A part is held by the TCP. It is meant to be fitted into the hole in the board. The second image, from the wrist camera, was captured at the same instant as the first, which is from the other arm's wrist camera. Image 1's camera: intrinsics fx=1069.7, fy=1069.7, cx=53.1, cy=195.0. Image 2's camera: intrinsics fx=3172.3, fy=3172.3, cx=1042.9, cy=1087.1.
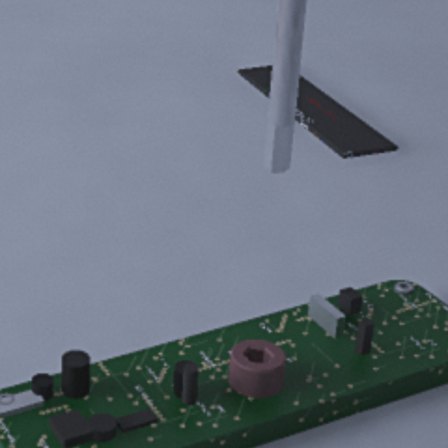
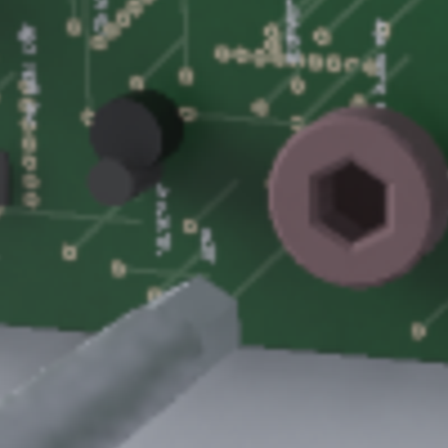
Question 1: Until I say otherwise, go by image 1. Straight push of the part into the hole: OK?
Yes. It's lined up and straight, so guide it straight in.
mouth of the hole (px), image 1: (258, 354)
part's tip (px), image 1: (276, 168)
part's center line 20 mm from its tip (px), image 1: (285, 71)
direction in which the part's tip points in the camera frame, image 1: [0.01, 0.89, 0.46]
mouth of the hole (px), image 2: (351, 203)
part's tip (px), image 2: (201, 319)
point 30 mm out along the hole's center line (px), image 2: (253, 277)
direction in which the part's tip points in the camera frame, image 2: [0.00, -0.40, 0.91]
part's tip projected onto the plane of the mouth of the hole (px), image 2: (354, 203)
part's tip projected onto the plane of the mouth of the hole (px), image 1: (259, 353)
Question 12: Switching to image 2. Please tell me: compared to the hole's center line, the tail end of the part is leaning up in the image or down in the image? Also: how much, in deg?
0.1° up
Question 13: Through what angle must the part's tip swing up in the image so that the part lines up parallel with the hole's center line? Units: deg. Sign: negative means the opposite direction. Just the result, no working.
0.1
